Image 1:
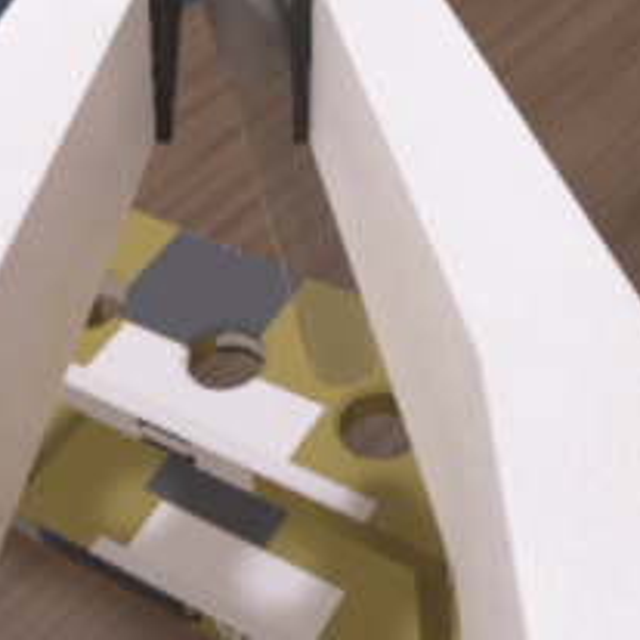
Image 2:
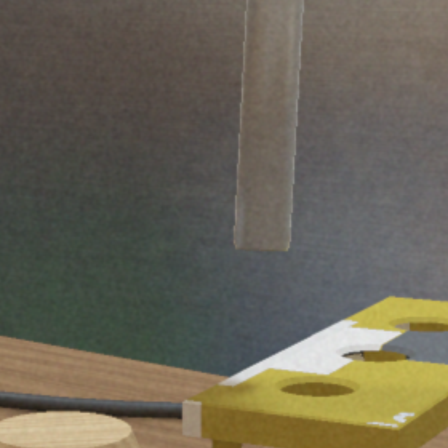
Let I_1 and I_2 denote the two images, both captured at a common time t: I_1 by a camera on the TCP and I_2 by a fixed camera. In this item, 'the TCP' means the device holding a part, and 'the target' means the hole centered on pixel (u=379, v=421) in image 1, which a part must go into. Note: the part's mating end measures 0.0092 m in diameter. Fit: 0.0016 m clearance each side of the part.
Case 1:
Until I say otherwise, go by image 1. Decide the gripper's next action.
Tilt the part's top 8° to the right and 4° toward the viewer, pivoting on its bottom. Shift the part 4.0 mm to the right and 9.1 mm away from the viewer. Then push it straight in.
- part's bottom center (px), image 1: (345, 363)
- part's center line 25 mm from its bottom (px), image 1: (304, 218)
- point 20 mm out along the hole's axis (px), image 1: (371, 323)
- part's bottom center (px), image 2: (261, 250)
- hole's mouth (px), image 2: (317, 386)
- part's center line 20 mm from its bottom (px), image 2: (268, 128)
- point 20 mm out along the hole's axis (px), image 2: (320, 267)
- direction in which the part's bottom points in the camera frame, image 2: [-0.04, 0.99, 0.12]
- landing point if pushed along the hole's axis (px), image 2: (259, 381)
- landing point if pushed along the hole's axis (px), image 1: (356, 475)

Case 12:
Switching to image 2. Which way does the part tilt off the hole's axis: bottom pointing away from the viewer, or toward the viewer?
toward

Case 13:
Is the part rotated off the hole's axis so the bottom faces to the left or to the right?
left

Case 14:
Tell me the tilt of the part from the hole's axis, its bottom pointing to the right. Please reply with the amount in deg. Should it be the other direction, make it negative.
-2
